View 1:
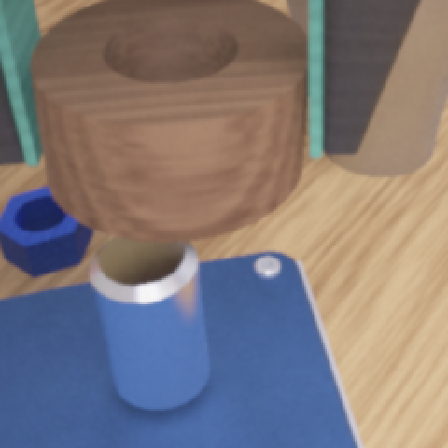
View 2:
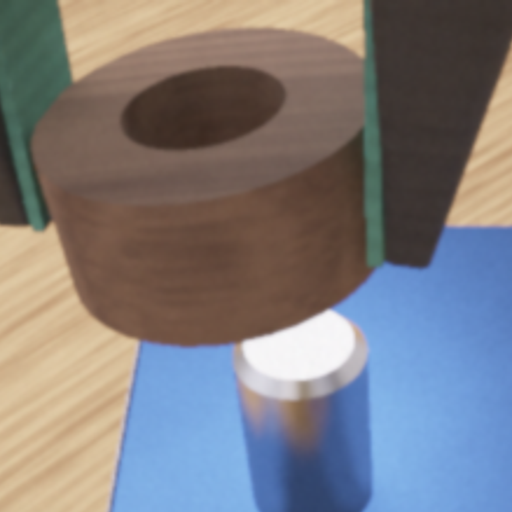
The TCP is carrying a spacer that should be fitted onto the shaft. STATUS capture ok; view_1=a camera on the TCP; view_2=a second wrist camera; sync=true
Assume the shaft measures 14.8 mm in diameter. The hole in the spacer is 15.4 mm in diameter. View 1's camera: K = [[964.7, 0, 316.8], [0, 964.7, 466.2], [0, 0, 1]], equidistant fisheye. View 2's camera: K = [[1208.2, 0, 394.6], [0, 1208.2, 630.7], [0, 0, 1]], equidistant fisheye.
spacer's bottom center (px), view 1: (174, 160)
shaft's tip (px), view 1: (141, 255)
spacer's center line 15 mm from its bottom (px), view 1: (170, 57)
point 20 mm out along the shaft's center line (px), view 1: (122, 134)
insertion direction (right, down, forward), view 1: [-0.01, 0.57, 0.82]
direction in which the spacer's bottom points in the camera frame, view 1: [-0.07, 0.58, 0.81]
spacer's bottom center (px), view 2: (229, 243)
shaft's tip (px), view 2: (298, 341)
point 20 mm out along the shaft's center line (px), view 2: (284, 189)
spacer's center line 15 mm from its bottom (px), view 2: (204, 116)
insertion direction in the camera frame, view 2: [0.01, 0.57, 0.82]
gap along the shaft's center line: 14.3 mm
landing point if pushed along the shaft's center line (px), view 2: (244, 348)
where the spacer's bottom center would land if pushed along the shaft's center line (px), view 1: (184, 244)
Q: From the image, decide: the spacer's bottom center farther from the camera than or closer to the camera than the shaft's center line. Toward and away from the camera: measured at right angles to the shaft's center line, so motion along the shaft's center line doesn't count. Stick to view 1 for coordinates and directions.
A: farther
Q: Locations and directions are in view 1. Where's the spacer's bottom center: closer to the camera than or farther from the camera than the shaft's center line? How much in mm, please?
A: farther, 1.0 mm
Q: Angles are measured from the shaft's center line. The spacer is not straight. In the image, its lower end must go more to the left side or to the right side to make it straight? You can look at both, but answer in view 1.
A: right
